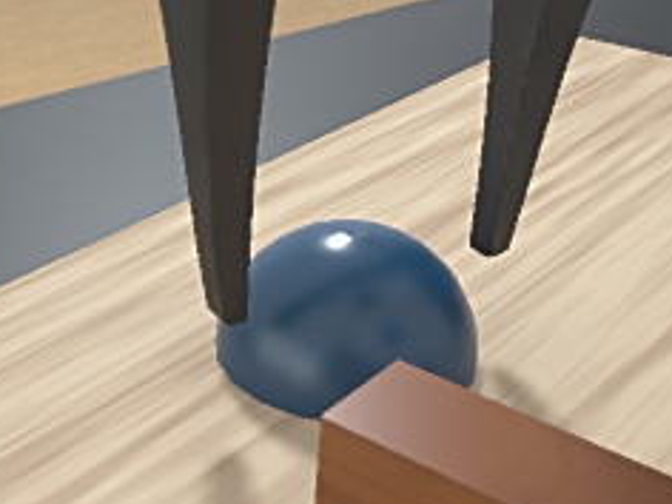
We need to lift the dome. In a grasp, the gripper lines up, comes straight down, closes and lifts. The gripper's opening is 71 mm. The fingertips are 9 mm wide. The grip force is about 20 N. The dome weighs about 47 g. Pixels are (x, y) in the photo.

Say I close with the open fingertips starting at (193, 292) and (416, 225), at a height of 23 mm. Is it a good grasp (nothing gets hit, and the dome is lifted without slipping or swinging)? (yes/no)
no
